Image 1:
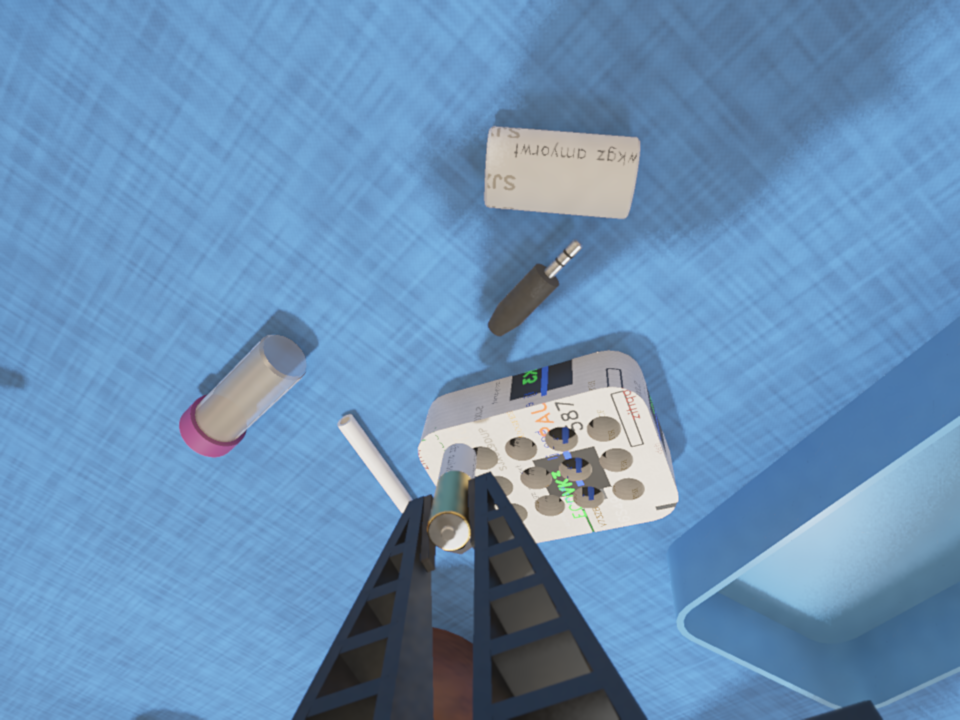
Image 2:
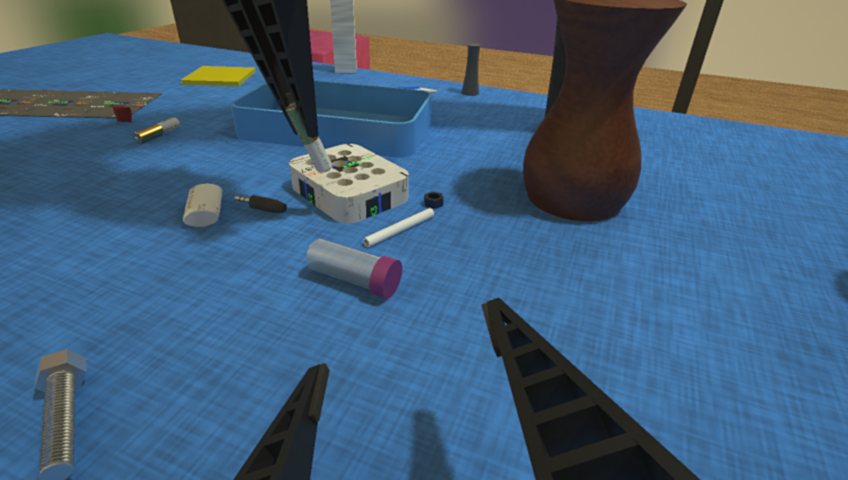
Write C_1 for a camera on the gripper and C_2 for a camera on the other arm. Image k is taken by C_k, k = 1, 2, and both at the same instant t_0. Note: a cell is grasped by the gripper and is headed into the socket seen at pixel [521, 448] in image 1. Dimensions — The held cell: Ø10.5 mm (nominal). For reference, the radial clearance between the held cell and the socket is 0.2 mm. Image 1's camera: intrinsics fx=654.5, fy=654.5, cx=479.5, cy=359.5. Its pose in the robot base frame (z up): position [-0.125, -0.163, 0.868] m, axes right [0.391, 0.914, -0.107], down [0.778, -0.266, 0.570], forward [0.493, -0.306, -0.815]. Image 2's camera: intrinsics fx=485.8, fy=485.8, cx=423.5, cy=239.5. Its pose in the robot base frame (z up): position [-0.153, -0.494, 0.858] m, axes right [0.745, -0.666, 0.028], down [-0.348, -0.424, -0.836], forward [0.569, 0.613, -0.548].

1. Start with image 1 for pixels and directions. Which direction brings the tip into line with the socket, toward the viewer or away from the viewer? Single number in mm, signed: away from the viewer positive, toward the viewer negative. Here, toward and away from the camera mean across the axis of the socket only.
6

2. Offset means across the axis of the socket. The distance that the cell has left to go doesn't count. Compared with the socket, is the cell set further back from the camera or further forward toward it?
Further forward

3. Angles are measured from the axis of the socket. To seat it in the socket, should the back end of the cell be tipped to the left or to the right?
left

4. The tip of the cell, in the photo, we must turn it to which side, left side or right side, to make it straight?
right

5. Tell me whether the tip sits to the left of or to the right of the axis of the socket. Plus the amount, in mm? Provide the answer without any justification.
Left, 19 mm

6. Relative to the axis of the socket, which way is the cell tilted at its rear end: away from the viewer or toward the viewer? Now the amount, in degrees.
Toward, 20.3°

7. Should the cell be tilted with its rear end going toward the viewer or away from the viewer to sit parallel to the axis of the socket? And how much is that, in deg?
Away, 20.3°

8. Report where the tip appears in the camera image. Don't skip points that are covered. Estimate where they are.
(459, 458)

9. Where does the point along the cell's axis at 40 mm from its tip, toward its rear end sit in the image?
(449, 523)

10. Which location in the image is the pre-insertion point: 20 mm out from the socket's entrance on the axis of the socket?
(517, 493)

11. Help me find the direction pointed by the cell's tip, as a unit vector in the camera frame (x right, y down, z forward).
[0.03, -0.26, 0.97]

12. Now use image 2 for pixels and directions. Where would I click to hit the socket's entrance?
(333, 175)

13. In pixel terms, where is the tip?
(325, 168)

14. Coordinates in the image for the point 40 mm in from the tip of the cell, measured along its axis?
(296, 111)

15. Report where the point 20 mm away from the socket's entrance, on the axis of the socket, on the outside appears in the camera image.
(331, 148)

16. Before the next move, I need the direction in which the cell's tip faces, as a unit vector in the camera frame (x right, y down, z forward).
[0.32, 0.77, 0.55]

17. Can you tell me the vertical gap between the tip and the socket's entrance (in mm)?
15 mm

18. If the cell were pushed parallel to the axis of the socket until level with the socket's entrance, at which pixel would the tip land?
(326, 188)

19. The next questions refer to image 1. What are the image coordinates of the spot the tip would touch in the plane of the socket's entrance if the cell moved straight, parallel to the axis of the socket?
(465, 426)
